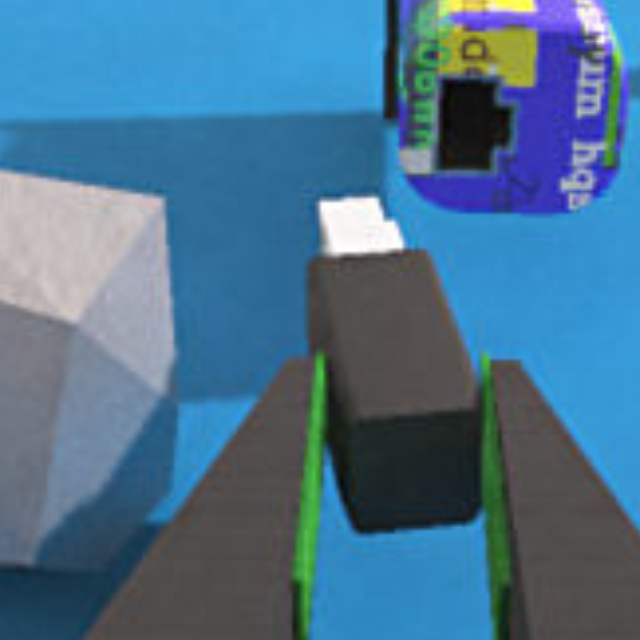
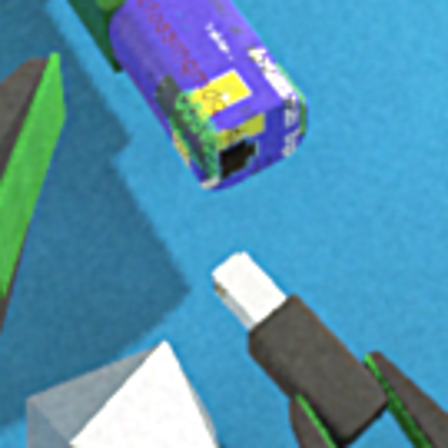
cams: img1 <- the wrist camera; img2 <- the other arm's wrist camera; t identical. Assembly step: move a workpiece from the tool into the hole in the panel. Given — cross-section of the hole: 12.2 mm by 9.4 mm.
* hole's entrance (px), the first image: [466, 125]
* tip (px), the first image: [348, 242]
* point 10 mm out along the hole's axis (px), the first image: [468, 153]
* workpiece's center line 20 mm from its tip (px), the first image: [375, 332]
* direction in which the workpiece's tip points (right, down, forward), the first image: [-0.16, -0.57, 0.80]
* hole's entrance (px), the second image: [233, 159]
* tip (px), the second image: [224, 272]
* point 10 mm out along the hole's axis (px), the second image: [256, 191]
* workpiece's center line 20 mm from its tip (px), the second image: [285, 338]
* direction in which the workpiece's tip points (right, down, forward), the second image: [-0.67, -0.65, 0.35]
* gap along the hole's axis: 20.1 mm
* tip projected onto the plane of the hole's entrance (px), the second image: [181, 205]
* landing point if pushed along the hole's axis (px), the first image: [353, 179]

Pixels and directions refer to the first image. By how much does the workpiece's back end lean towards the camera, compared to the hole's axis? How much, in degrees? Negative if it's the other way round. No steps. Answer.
-6

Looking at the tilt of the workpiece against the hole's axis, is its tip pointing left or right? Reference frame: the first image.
left

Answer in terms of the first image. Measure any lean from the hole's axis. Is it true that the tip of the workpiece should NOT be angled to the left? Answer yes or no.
yes

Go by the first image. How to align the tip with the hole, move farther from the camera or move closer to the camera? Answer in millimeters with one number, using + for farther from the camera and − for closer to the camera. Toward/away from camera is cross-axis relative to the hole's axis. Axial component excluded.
-7.3

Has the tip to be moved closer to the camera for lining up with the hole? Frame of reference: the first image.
yes

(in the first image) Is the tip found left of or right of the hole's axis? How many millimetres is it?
14.6 mm left

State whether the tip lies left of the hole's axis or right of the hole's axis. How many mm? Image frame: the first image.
14.6 mm left

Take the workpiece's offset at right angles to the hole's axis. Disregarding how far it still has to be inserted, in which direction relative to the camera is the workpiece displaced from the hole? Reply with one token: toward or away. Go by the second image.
away

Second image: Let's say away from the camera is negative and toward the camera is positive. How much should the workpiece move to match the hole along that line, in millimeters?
+4.3 mm
